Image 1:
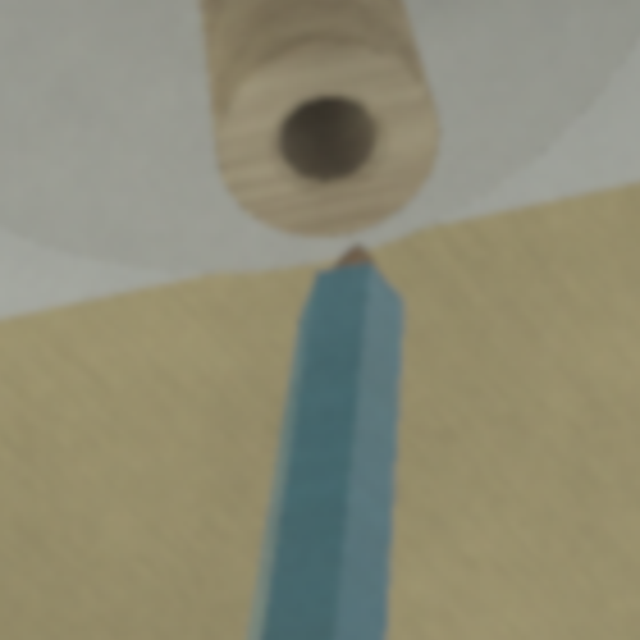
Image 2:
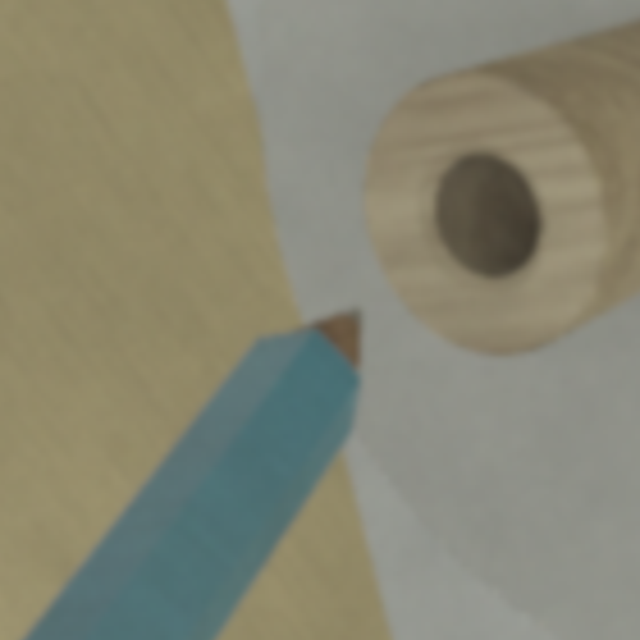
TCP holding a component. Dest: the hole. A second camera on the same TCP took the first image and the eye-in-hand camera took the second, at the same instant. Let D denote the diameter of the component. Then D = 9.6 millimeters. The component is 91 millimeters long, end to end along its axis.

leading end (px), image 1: [358, 246]
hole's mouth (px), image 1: [329, 144]
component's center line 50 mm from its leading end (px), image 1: [329, 515]
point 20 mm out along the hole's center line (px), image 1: [349, 247]
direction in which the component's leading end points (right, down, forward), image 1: [0.00, -0.27, 0.96]
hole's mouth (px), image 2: [482, 218]
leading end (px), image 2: [357, 313]
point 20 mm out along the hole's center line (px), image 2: [383, 260]
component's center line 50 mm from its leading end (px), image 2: [140, 616]
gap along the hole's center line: 24.8 mm
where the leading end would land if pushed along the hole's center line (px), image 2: [481, 256]
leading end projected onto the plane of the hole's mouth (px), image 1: [331, 117]
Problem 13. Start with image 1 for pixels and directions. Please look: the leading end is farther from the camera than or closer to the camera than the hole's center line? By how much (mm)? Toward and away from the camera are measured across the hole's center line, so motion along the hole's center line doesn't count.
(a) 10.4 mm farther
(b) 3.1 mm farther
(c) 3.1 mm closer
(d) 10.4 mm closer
c
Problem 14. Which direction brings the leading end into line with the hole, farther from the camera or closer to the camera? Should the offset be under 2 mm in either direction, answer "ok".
farther
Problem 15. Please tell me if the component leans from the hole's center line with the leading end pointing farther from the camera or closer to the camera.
farther
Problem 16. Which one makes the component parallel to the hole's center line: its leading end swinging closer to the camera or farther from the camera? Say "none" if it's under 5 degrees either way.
closer
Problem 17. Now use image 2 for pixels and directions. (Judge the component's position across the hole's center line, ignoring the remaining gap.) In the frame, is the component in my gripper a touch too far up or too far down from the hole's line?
down
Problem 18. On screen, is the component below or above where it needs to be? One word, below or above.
below
